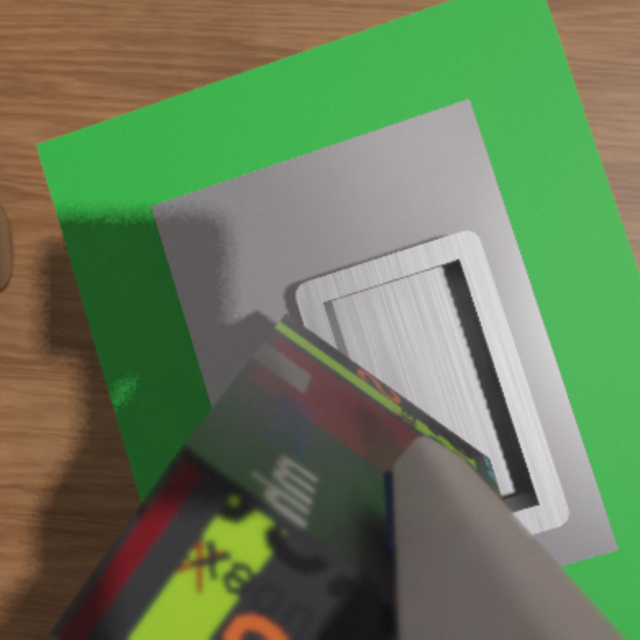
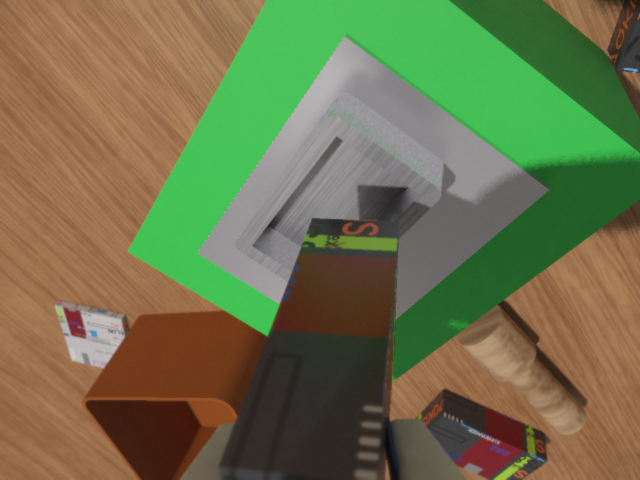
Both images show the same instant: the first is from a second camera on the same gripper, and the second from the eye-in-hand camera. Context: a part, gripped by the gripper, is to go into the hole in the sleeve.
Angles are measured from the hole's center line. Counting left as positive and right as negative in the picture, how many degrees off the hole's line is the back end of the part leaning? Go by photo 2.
-2°
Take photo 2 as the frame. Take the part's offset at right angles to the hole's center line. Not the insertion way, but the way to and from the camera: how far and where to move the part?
5.6 mm closer to the camera
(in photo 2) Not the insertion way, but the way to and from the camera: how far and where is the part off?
5.6 mm too far from the camera
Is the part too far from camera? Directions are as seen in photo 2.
Yes
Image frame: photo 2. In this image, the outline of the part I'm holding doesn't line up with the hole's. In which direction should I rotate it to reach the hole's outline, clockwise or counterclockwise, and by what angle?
Clockwise, 36°.
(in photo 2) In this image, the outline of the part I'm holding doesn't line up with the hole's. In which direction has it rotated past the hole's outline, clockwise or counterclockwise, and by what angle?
Counterclockwise, 36°.
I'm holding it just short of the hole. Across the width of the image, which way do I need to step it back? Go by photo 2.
To the left.
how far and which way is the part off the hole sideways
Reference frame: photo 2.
13.4 mm right
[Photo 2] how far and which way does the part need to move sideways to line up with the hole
13.4 mm left
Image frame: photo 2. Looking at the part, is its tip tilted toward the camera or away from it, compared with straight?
away
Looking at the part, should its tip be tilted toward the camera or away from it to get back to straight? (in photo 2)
toward
